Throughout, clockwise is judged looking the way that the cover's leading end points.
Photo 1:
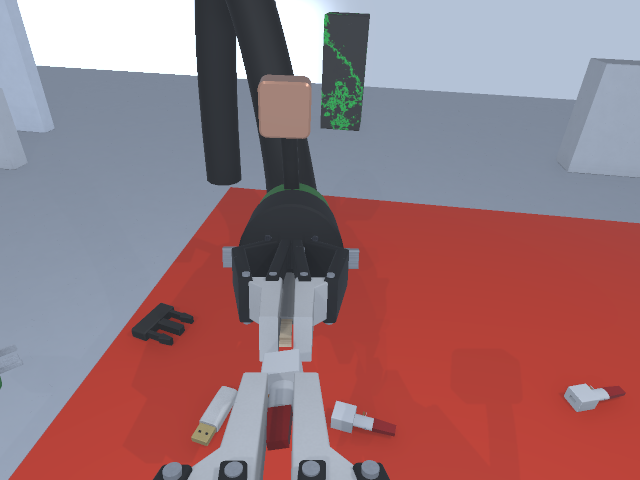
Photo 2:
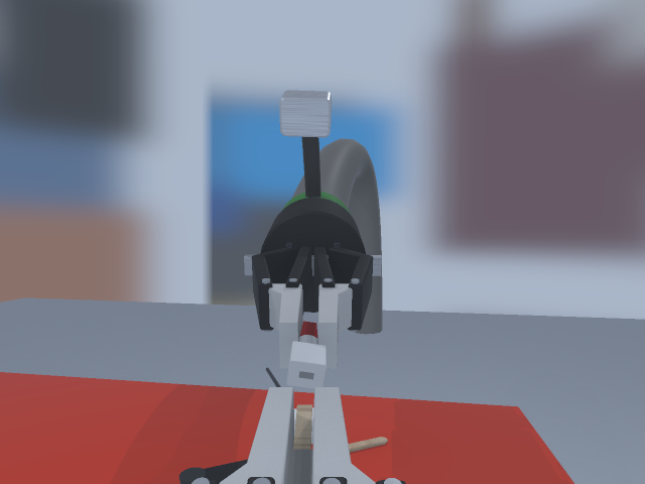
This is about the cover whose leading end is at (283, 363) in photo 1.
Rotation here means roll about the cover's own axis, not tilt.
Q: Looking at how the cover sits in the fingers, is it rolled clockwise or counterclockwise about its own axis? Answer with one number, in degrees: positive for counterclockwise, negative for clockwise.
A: 9
